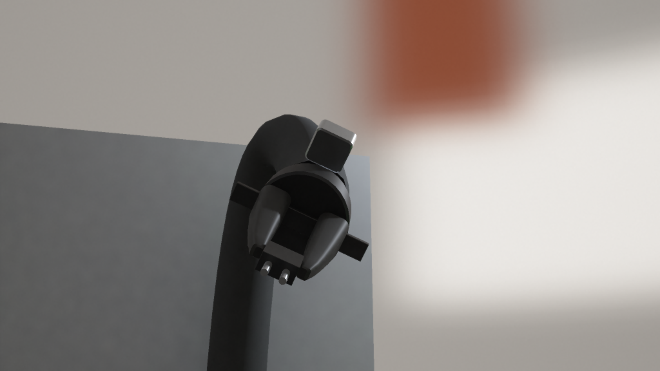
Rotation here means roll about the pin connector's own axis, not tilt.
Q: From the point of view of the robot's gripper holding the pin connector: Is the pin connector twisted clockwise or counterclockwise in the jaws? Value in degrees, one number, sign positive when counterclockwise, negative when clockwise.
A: -0.9
